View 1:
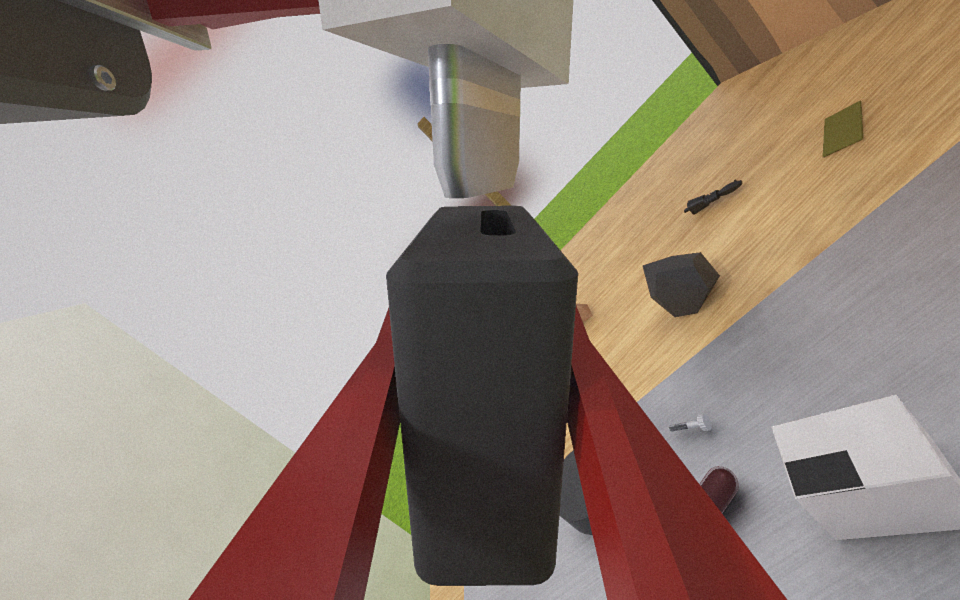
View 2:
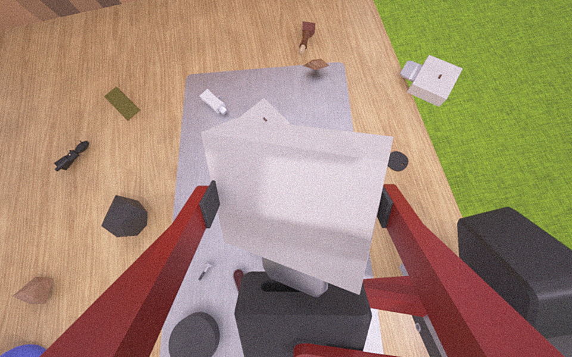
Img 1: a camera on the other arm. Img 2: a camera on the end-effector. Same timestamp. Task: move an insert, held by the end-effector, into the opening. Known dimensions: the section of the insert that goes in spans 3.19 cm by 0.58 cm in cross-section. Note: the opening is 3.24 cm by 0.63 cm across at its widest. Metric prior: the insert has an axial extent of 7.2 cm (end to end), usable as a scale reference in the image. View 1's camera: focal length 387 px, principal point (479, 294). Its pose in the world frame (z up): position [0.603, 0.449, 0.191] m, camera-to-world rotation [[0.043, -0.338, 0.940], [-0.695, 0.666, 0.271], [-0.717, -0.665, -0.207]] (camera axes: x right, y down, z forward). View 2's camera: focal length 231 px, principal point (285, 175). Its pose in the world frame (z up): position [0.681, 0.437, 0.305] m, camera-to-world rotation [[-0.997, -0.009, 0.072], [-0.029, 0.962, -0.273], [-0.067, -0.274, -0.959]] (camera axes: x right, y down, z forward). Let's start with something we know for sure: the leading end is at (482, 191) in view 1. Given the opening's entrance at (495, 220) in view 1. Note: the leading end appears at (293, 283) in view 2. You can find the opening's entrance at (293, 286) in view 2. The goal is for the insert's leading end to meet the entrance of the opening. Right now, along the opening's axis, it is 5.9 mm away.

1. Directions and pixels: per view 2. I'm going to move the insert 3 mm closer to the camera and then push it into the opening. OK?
No. That move goes the wrong way. Twist the insert 25° counterclockwise, as seen from its rear end. Move the insert 3 mm farther from the camera. Then guide it straight in.
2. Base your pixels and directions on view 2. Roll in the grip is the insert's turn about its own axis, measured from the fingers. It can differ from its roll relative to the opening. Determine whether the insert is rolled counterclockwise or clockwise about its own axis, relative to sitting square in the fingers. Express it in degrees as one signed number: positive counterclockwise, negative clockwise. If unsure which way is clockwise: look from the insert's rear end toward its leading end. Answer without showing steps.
-25
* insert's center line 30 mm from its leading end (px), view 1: (481, 17)
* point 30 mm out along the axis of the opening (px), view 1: (496, 55)
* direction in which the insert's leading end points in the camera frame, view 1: [0.01, 0.94, 0.34]
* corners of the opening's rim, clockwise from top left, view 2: (262, 280), (325, 280), (327, 292), (260, 291)
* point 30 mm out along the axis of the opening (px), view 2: (292, 240)
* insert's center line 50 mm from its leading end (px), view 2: (292, 193)
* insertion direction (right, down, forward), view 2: [0.03, 0.88, 0.48]
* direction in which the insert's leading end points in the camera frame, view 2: [0.03, 0.88, 0.48]
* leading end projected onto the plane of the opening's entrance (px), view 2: (293, 291)
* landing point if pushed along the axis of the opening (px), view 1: (483, 220)
